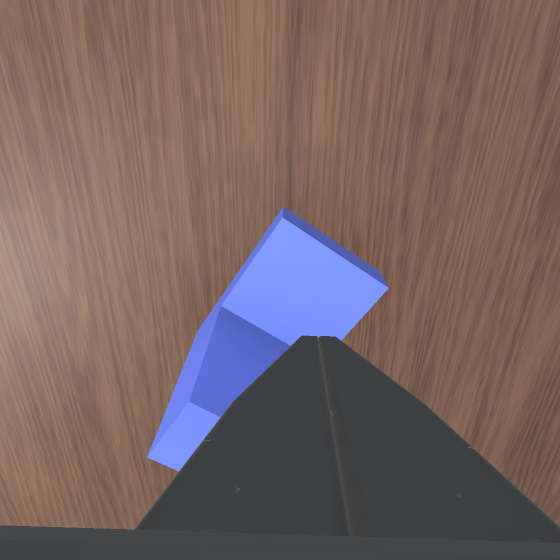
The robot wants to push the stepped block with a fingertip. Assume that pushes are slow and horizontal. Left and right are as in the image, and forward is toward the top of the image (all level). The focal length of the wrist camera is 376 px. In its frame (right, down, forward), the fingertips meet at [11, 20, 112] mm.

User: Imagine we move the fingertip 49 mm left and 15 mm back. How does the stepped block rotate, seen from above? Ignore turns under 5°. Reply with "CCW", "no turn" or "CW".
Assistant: CCW

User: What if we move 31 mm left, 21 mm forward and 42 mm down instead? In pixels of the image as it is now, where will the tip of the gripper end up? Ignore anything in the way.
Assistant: [230, 234]

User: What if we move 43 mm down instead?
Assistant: [310, 283]

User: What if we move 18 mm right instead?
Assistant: [379, 347]
